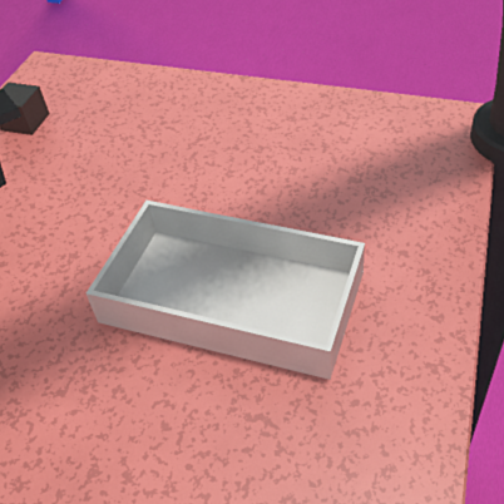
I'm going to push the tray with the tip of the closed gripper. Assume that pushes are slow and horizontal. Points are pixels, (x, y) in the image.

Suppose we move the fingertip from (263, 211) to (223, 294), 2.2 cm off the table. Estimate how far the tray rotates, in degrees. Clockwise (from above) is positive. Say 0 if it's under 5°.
0
